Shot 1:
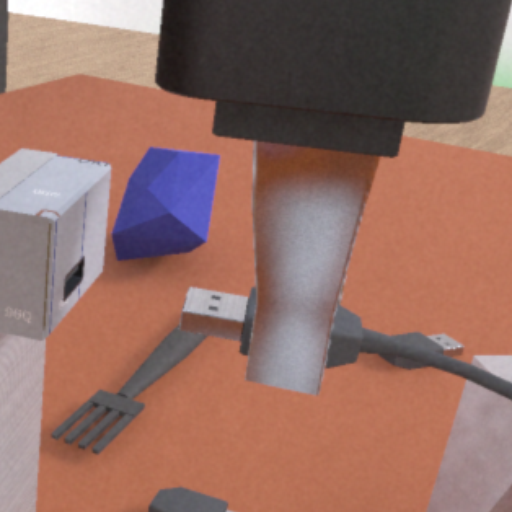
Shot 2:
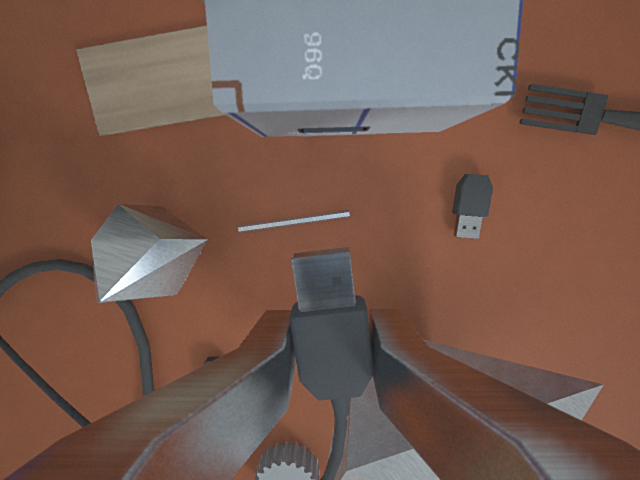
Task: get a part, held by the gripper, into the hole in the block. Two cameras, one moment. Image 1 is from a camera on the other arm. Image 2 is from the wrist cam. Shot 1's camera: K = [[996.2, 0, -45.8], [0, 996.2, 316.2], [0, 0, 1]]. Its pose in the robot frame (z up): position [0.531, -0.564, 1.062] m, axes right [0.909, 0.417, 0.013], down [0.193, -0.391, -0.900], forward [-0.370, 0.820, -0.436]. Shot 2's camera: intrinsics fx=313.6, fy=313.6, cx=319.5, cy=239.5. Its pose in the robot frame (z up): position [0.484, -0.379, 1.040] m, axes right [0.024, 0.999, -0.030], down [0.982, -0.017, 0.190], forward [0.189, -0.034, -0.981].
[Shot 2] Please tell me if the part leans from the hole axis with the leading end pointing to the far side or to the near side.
near side

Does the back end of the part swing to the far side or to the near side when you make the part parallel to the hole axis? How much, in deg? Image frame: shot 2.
2° to the near side

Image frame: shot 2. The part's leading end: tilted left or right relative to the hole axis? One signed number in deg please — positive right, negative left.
-6

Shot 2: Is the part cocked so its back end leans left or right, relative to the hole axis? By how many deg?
6° right

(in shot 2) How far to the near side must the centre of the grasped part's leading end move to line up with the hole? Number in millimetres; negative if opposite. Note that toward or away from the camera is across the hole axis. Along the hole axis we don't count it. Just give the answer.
0.6

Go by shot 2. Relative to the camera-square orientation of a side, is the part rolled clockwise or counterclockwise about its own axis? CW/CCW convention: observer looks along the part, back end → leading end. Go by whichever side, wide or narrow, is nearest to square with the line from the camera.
counterclockwise

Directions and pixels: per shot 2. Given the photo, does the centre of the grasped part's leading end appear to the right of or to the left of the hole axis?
left
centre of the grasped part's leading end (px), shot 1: x=183, y=307
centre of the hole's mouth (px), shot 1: x=74, y=278
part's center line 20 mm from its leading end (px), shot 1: x=287, y=326
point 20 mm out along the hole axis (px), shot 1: x=167, y=295
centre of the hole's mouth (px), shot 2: x=333, y=129
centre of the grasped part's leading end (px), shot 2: x=320, y=252
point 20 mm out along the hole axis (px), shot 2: x=335, y=233
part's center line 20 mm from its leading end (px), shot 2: x=332, y=339
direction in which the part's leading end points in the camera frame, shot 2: [-0.13, -0.97, -0.22]
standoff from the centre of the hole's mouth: 24.1 mm
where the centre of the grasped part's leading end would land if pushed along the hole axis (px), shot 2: x=317, y=130
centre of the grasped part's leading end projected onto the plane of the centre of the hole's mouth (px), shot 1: x=69, y=286

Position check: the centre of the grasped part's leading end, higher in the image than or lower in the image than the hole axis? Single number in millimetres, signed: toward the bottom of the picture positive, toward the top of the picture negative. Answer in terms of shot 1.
1.8

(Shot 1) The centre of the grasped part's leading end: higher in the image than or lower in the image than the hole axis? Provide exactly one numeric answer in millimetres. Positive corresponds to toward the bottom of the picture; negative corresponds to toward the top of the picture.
1.8
